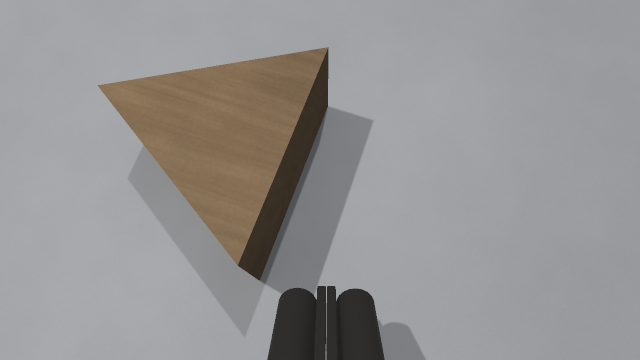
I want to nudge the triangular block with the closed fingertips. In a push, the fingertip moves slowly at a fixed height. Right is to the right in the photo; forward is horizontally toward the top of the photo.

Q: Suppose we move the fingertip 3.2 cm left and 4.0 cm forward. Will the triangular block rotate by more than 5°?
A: Yes

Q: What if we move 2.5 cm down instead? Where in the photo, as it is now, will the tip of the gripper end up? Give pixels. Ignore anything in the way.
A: (326, 311)
